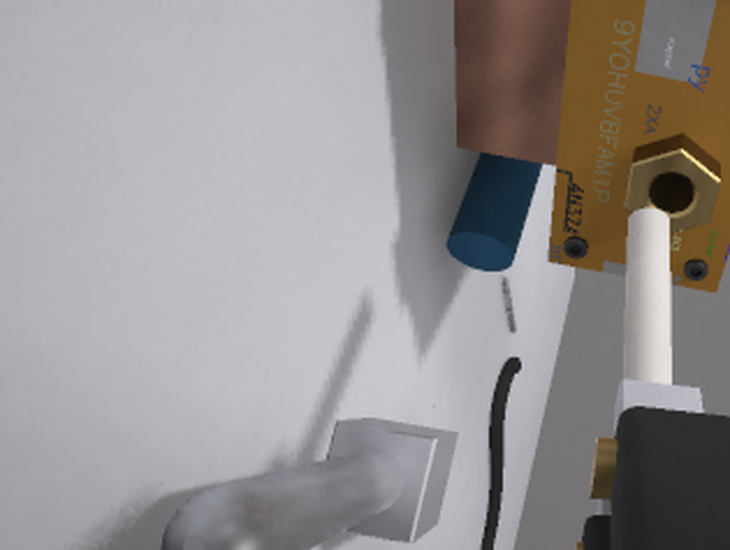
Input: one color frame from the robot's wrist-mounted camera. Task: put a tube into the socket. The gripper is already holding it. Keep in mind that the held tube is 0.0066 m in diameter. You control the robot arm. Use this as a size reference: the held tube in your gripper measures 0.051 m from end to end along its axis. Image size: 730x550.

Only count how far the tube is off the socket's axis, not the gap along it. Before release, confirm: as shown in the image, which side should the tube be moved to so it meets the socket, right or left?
Right
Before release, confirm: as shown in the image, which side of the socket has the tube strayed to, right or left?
Left
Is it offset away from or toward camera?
Toward
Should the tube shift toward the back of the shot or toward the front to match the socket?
Toward the back
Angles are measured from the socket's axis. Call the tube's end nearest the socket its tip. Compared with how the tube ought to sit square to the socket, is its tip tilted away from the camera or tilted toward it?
Toward it
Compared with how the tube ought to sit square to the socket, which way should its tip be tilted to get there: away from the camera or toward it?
Away from the camera
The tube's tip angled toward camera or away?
toward
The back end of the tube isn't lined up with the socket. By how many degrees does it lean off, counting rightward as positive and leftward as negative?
+5.4°
